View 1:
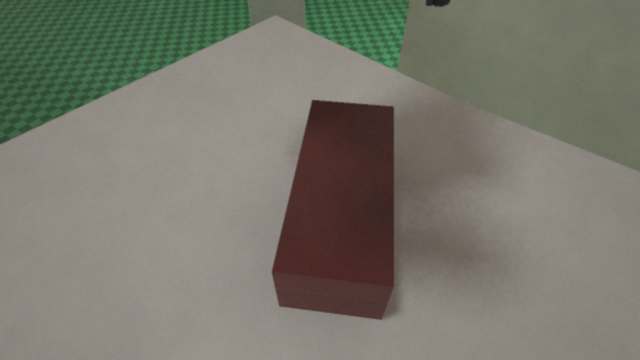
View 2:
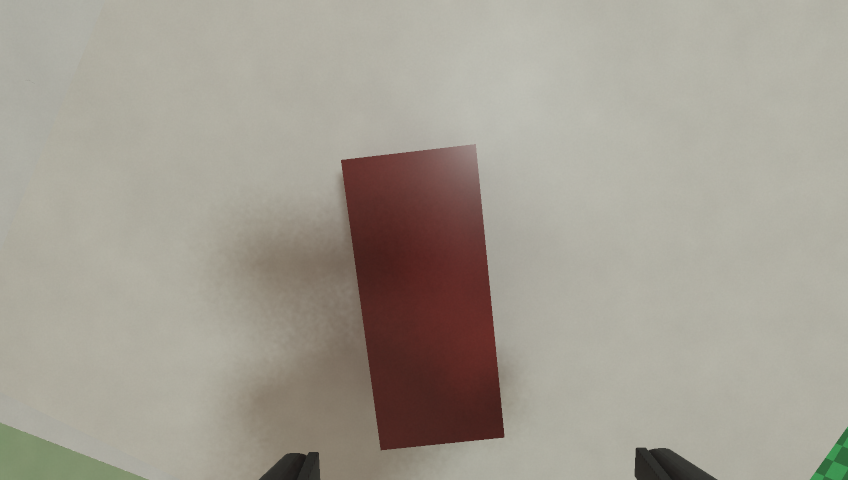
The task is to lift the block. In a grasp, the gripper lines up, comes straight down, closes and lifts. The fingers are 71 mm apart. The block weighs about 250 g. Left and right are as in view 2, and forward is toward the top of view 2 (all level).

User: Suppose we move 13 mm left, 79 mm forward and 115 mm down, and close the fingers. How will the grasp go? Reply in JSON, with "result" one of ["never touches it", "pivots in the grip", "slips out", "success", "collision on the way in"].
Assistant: {"result": "slips out"}

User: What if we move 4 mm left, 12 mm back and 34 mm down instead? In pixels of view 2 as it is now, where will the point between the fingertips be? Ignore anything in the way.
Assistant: [451, 430]

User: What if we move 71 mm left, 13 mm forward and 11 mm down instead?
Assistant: [187, 385]

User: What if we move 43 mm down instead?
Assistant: [463, 380]

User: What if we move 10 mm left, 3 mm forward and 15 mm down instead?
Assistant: [431, 415]

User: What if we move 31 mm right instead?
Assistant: [616, 463]
